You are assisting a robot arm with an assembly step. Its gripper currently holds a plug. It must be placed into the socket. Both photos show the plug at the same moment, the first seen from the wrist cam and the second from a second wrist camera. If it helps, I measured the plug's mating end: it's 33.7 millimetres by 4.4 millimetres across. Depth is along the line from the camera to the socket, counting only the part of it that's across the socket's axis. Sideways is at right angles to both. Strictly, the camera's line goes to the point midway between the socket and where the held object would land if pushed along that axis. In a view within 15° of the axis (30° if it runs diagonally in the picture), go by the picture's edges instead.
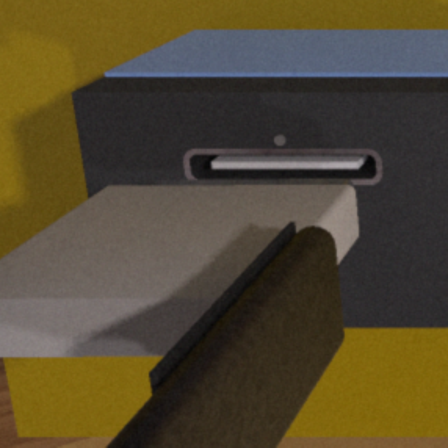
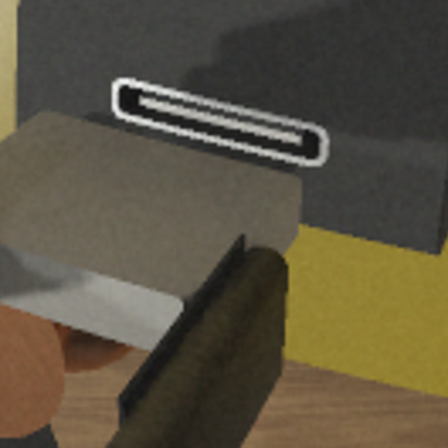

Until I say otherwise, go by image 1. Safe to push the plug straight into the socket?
Yes. It's lined up and straight, so push it straight in.
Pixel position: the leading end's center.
(256, 190)
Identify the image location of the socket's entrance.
(283, 166)
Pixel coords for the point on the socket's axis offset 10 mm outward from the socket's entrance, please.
(259, 188)
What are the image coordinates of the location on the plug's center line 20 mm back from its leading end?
(199, 243)
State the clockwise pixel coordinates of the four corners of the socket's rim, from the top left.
(188, 154), (375, 154), (377, 179), (191, 179)
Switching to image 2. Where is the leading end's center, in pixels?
(189, 149)
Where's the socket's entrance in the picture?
(216, 122)
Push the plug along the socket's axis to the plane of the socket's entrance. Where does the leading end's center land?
(216, 122)
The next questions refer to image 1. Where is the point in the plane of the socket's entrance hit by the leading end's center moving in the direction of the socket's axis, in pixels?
(283, 166)
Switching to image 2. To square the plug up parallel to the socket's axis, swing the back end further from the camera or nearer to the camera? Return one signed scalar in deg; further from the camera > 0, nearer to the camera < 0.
0
